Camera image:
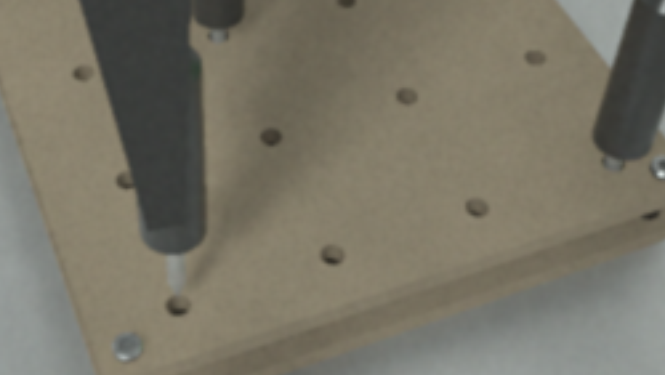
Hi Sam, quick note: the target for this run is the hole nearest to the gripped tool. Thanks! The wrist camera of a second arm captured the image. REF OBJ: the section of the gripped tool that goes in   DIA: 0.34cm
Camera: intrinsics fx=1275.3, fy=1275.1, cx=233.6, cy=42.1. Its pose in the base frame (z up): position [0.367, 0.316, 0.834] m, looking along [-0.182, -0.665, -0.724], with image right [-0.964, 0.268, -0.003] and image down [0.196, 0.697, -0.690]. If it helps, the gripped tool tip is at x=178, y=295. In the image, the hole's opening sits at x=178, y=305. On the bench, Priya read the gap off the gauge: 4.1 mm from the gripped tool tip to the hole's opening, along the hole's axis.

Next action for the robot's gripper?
It's lined up and straight, so push it straight in.

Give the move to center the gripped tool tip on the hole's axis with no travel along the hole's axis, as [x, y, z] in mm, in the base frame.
[0.0, -0.4, 0.0]

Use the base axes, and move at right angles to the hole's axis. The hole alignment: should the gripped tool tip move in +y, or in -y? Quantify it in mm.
-y, 0.4 mm

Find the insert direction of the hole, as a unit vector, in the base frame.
[0.00, 0.00, -1.00]

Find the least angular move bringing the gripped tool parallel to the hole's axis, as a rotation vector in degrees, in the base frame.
[0, 0, 0]
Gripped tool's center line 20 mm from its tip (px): x=173, y=231
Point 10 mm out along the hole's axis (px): x=176, y=275
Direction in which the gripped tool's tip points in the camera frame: [0.01, 0.69, 0.72]
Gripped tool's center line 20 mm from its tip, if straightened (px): x=173, y=231
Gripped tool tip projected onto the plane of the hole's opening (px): x=178, y=307
